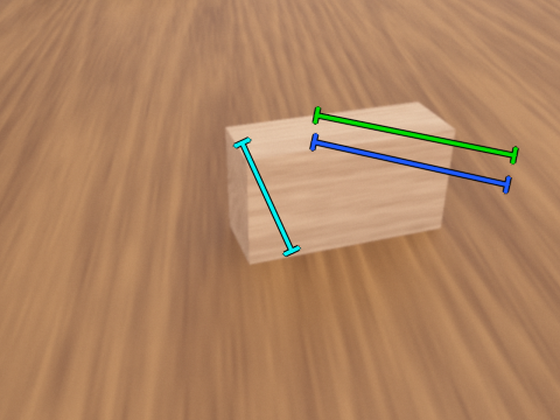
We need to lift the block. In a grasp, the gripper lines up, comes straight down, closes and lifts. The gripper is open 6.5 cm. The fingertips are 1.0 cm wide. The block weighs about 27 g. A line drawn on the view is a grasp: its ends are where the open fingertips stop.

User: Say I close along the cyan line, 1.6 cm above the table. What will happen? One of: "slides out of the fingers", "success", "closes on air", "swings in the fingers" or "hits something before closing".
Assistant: success
